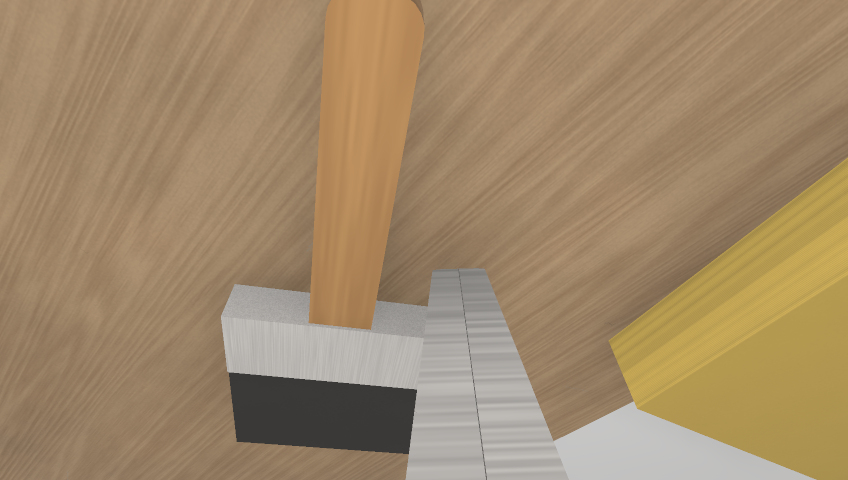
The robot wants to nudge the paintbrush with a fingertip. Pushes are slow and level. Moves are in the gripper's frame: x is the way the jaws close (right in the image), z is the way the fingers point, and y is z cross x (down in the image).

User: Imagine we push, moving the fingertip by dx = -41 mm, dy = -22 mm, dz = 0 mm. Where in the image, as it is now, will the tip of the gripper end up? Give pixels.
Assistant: [301, 219]

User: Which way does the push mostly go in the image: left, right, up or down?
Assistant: left

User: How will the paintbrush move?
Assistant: It slides, and turns counterclockwise by about 20° (seen from above).
